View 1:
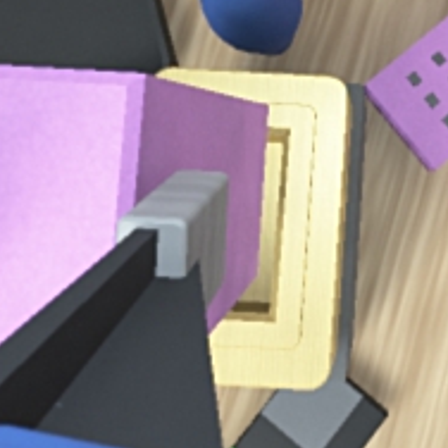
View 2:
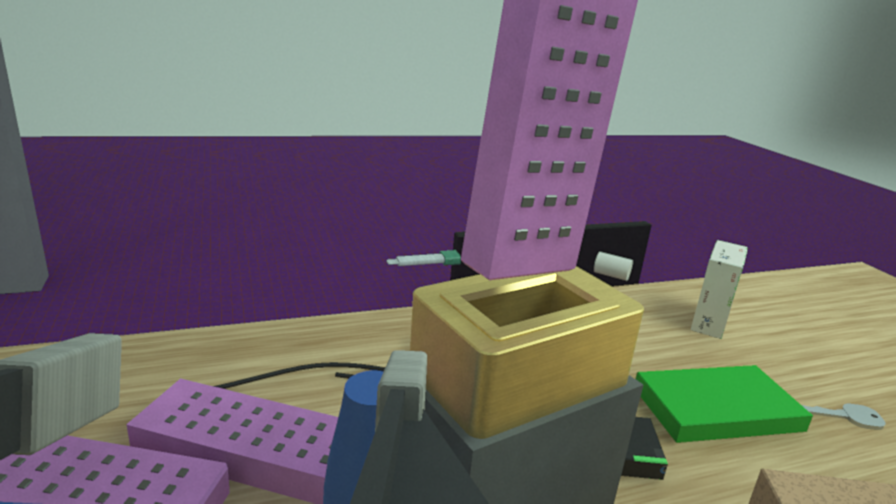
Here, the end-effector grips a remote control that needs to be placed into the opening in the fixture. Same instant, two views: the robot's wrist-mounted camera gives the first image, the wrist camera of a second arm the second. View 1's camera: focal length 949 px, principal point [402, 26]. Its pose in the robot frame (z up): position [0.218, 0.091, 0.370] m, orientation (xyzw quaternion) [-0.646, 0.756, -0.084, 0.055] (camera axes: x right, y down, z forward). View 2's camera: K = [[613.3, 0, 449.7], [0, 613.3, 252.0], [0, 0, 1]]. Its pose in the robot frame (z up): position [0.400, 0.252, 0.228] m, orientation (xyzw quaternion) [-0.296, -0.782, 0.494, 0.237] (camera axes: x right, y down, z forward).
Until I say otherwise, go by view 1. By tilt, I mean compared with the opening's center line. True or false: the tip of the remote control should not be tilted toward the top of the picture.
True
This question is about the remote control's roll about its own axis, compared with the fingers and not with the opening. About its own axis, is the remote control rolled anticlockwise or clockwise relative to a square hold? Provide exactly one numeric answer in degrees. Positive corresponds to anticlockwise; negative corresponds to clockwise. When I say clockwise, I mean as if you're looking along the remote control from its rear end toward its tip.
0
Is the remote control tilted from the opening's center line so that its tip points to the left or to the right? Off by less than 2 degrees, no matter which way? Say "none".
none
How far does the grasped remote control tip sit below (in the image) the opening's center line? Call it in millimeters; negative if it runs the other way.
-8.2
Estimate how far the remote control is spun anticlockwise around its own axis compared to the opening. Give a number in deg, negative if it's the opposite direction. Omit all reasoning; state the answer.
0
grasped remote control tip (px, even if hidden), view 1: [227, 186]
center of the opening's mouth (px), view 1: [233, 220]
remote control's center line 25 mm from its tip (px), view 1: [210, 193]
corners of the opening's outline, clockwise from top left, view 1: [198, 130], [282, 135], [268, 314], [181, 309]
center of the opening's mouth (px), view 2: [530, 297]
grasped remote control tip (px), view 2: [518, 267]
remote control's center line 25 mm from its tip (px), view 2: [531, 203]
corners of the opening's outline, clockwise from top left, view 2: [466, 296], [555, 276], [592, 299], [500, 323]
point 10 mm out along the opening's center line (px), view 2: [534, 274]
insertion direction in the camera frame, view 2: [-0.08, 0.91, 0.40]
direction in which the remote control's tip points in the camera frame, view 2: [-0.15, 0.93, 0.34]
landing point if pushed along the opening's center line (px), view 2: [513, 301]
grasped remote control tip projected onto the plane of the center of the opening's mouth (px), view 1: [236, 188]
